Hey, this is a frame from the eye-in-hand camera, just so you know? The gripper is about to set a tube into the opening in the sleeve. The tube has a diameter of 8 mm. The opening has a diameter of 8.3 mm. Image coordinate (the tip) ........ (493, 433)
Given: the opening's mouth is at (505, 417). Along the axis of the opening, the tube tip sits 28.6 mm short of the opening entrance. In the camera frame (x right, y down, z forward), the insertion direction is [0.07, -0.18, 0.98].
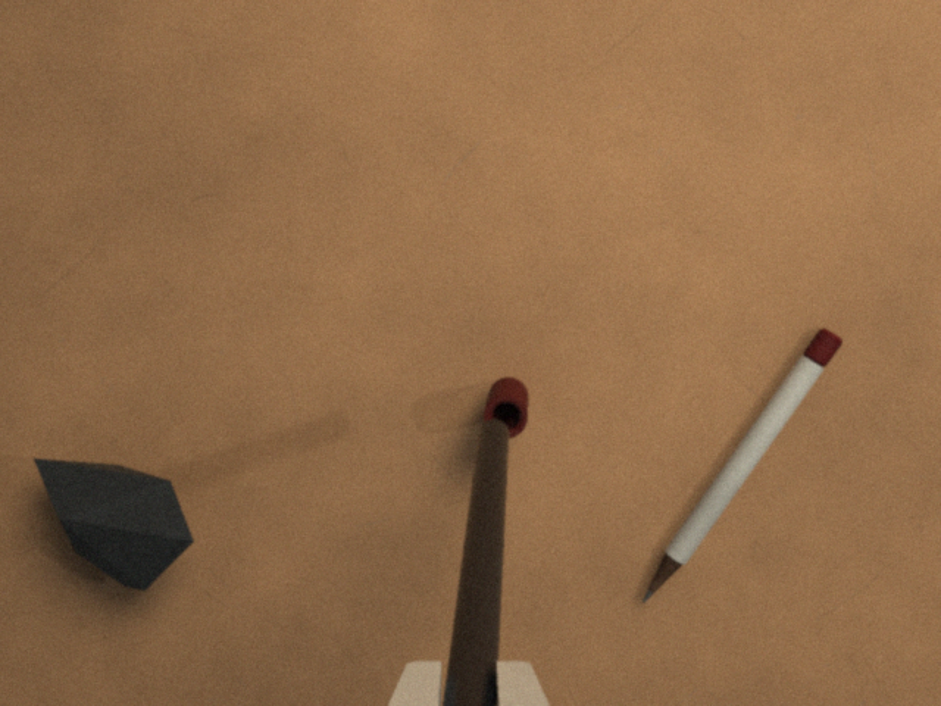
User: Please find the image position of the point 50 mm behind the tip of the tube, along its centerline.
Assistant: (486, 517)
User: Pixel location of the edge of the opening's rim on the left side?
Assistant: (491, 417)
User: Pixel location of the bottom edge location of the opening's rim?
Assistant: (505, 431)
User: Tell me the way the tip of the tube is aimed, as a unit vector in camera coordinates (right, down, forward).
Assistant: [0.06, -0.29, 0.96]
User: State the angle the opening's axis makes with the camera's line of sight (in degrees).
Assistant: 13.7°
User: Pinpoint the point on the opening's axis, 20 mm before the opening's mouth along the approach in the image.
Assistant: (503, 434)
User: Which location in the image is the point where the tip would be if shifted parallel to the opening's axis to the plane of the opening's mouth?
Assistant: (498, 409)
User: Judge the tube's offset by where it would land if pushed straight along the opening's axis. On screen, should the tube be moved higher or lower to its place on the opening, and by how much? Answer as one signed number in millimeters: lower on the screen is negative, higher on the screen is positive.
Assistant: -2.4 mm
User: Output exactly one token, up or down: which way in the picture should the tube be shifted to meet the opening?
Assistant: down
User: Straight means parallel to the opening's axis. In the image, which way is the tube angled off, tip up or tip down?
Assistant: Tip up
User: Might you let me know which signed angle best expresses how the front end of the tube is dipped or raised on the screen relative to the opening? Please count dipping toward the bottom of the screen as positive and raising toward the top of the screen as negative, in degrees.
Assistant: -6.2°
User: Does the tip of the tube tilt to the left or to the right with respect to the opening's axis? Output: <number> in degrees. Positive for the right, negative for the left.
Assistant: -0.7
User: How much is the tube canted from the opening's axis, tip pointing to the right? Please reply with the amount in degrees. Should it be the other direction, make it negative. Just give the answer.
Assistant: -0.7
